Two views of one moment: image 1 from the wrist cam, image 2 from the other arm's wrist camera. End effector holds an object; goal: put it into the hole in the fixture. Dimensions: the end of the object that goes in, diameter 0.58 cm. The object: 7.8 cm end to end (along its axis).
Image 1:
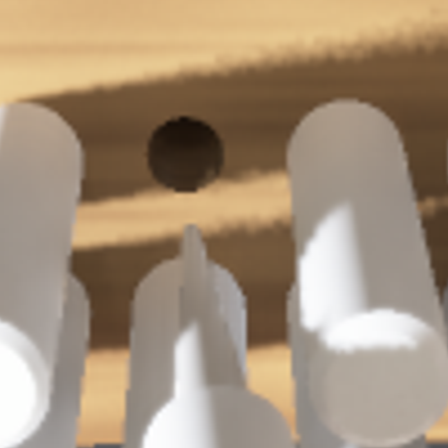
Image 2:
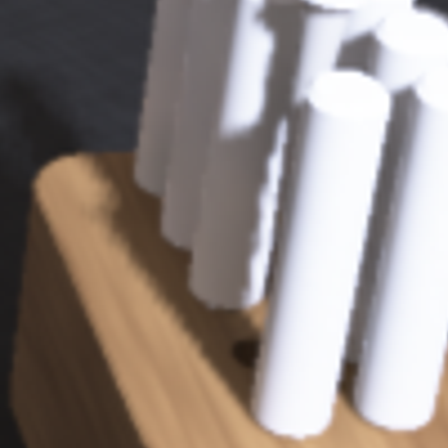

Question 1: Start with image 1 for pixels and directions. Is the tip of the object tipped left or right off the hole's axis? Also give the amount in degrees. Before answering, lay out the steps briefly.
Tip at (190, 230)
30 mm back along its center line: (215, 426)
If it were straight, that would be at (187, 396)
The difference has a component of 29.3 px right
At about 15.59 px/mm, that's 29.3 / 15.59 = 1.9 mm
Its rear end leans asin(1.9 / 30) = 4° that way, so its tip points left
Answer: Left, 4°
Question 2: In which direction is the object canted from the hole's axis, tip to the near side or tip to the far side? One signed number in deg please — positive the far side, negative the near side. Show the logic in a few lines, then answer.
Tip at (190, 230)
30 mm back along its center line: (215, 426)
If it were straight, that would be at (187, 396)
The difference has a component of 29.8 px to the far side
At about 14.26 px/mm, that's 29.8 / 14.26 = 2.1 mm
Its rear end leans asin(2.1 / 30) = 4° that way, so its tip points to the near side
Answer: -4
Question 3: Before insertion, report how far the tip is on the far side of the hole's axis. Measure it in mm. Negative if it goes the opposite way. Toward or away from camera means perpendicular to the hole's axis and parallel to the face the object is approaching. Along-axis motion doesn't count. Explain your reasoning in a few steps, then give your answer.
Image 1: tip at (190, 230), hole at (185, 155)
Image 2: tip at (275, 240), hole at (255, 353)
Let g be the gap along the axis, d the offset away from image 1's camera, and s the offset to the right in image 1
s ≈ 0.5 mm
In image 1 it looks 5.4 mm out along the axis: 0.32 g + 0.95 d = 5.4
In image 2 it looks 13.9 mm out along the axis: 0.82 g + 0.2 d + 0.54 s = 13.9
Solving: g = 16.6 mm, d = 0.1 mm
Answer: 0.1
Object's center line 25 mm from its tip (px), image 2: (315, 55)
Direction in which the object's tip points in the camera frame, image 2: [-0.14, 0.89, 0.43]
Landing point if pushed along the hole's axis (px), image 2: (256, 351)
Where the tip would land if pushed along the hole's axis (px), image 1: (191, 158)
